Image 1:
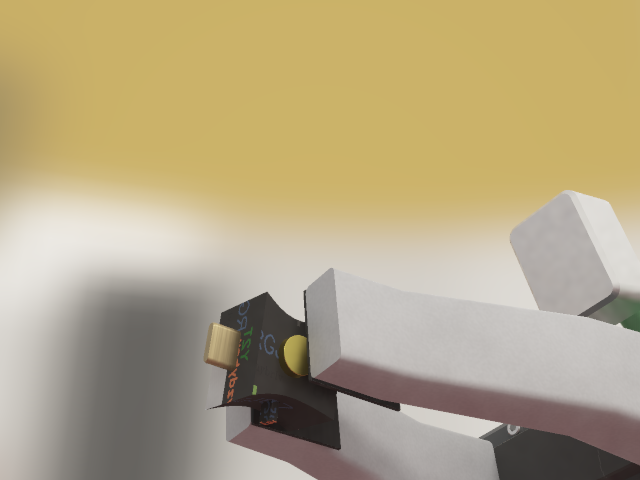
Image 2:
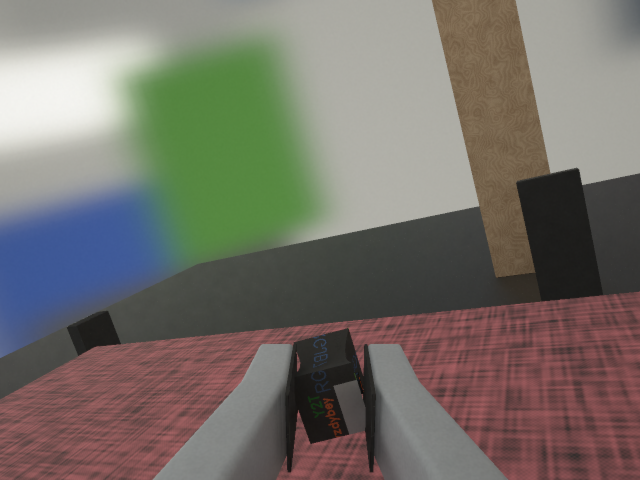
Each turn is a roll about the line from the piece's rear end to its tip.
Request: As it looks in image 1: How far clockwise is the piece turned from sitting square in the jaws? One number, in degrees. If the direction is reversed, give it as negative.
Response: 16
